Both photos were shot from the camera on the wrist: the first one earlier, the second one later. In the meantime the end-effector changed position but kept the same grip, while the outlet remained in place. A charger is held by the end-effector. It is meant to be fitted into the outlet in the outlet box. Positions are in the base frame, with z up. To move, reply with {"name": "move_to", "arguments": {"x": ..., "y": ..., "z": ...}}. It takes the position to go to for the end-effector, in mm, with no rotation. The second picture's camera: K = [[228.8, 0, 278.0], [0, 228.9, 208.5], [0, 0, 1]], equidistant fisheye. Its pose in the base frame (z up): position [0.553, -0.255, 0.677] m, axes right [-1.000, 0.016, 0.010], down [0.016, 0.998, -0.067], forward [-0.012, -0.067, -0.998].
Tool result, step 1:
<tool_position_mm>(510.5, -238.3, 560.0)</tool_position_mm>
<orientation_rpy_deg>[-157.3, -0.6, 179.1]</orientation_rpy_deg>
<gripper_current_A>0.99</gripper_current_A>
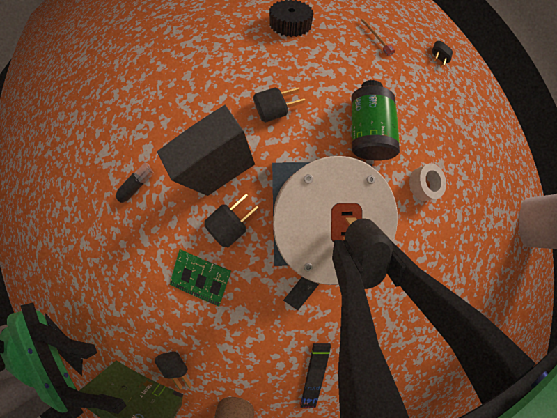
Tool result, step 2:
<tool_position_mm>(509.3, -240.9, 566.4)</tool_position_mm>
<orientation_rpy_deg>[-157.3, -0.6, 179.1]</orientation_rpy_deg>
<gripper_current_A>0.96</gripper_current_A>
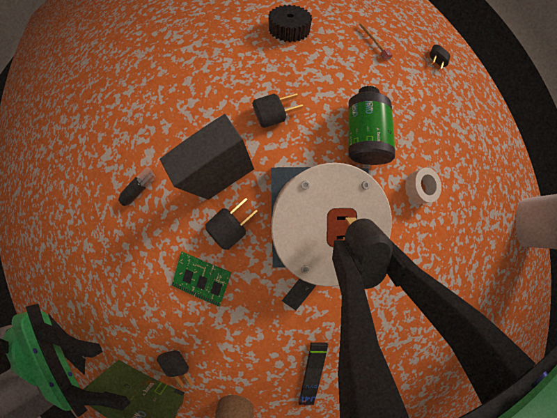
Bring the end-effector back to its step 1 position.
{"name": "move_to", "arguments": {"x": 510.5, "y": -238.3, "z": 560.0}}
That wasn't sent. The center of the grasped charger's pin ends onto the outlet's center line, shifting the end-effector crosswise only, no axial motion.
{"name": "move_to", "arguments": {"x": 510.1, "y": -239.2, "z": 566.1}}
